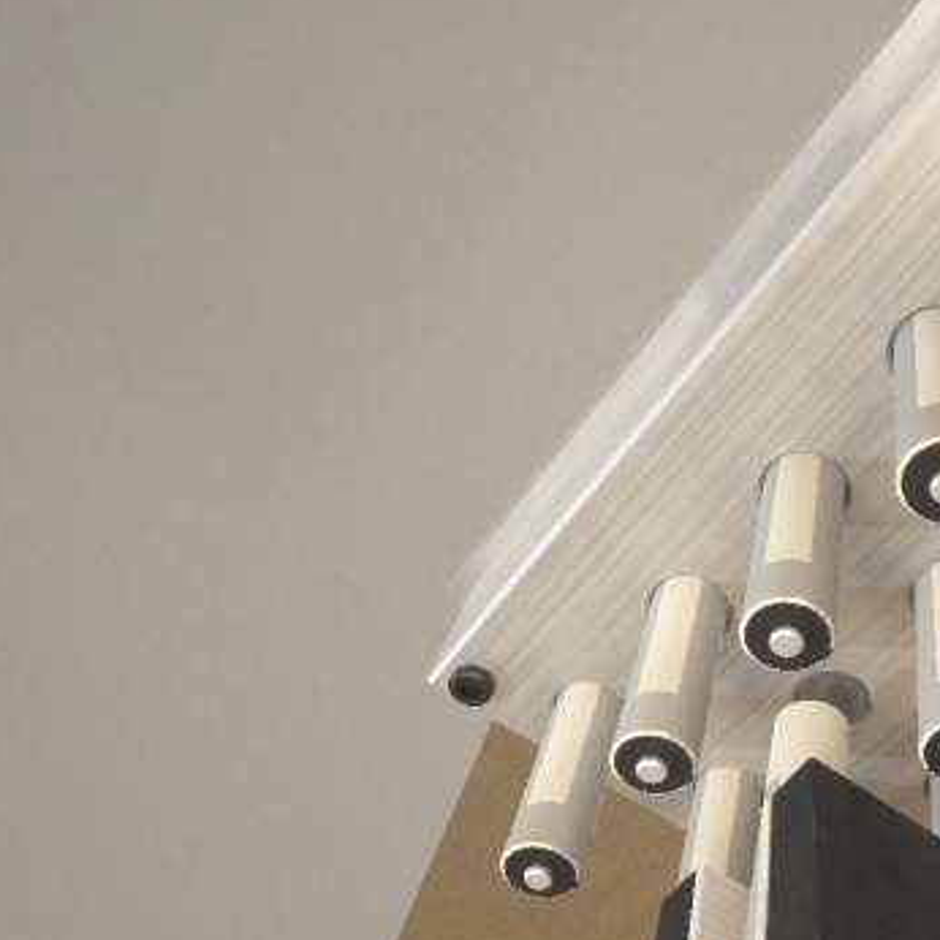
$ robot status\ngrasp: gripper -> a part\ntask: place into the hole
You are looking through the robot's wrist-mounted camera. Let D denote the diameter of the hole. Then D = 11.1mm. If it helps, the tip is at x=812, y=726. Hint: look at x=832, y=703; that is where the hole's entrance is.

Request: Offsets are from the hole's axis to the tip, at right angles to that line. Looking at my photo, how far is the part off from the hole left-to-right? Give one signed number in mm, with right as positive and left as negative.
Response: -2.7 mm
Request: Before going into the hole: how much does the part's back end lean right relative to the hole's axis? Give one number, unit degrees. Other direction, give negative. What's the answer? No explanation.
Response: -1.1
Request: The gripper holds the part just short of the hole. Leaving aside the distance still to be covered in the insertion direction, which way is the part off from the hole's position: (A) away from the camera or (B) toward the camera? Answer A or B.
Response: B
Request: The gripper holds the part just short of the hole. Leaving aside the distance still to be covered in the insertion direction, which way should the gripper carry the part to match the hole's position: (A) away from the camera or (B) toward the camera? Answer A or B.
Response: A
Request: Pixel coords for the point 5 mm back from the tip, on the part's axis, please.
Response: x=809, y=752
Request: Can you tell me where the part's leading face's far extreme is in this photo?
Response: x=810, y=752
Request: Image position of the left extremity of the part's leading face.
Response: x=776, y=723
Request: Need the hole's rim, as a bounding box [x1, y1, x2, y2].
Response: [794, 674, 870, 730]
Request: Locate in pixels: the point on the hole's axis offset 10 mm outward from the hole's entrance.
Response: x=829, y=752
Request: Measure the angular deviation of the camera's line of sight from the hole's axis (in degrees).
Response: 42.8
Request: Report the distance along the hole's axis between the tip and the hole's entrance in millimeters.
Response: 7.1 mm
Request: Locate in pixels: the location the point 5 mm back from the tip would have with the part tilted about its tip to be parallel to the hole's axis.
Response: x=810, y=752
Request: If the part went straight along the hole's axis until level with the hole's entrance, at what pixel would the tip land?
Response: x=815, y=692
